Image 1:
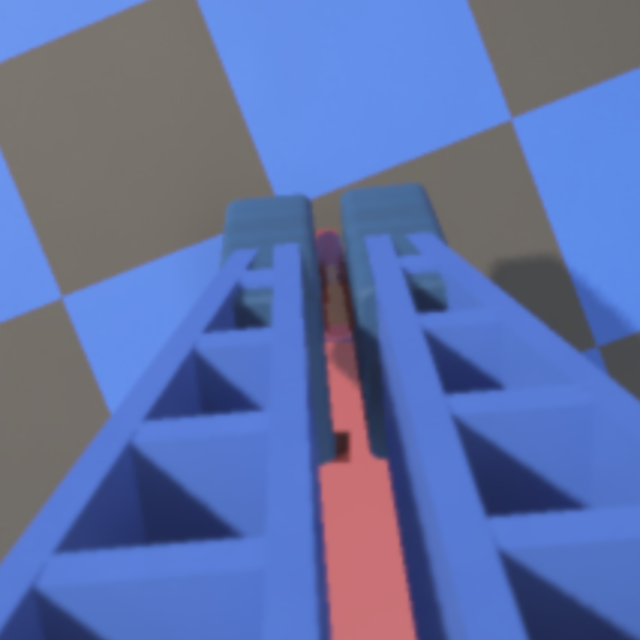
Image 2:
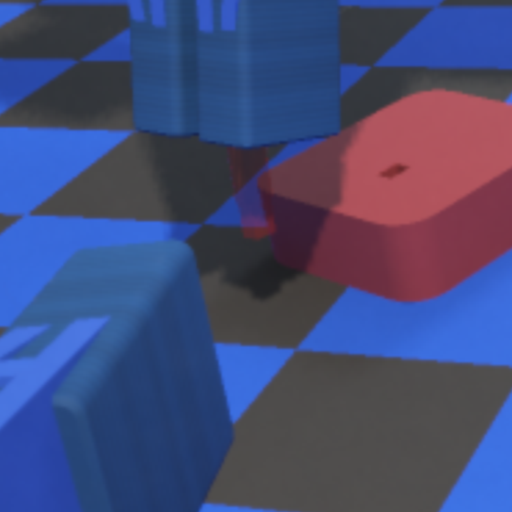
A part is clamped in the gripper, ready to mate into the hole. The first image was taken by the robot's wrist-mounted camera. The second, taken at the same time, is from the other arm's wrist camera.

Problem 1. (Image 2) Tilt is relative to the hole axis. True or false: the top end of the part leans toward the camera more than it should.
False

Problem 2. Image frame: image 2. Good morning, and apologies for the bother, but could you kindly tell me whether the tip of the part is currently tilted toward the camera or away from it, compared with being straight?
Toward

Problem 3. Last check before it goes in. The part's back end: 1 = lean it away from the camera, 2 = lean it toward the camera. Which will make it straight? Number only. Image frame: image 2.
2

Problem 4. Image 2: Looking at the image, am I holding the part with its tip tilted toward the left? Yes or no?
Yes

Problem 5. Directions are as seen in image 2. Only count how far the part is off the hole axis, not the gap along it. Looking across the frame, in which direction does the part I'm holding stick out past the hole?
To the left.

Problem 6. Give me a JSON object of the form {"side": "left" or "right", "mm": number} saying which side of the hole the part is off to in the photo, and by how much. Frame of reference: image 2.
{"side": "left", "mm": 23.3}

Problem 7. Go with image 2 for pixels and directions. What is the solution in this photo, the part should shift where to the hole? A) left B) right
B

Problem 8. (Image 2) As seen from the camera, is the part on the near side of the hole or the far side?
near

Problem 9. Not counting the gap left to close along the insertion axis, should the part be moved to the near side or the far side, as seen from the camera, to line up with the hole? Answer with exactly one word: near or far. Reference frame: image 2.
far
